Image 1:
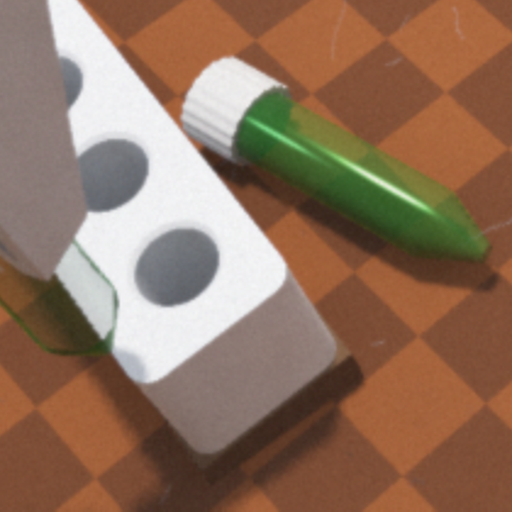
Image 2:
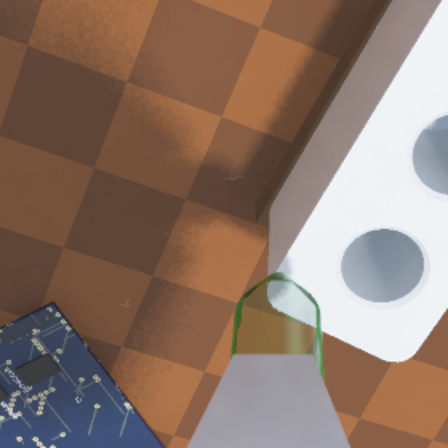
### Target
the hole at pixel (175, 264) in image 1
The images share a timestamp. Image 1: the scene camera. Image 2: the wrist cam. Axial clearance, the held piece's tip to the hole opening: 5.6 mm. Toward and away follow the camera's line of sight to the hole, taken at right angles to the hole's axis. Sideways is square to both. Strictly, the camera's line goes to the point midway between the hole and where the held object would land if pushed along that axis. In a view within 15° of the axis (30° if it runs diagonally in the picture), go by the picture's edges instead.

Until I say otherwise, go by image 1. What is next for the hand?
Move the held piece 17 mm to the right and 8 mm further from the camera. Then push it straight in.
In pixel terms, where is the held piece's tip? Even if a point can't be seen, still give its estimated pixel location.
(103, 346)
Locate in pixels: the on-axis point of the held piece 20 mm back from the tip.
(58, 294)
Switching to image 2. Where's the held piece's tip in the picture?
(278, 280)
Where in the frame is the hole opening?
(382, 269)
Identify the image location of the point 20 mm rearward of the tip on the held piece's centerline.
(277, 340)
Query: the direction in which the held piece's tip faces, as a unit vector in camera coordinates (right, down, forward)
[0.00, -0.53, 0.85]
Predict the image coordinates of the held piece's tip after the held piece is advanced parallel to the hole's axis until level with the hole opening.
(278, 265)
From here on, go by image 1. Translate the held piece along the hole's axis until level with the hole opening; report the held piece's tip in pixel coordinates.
(115, 359)
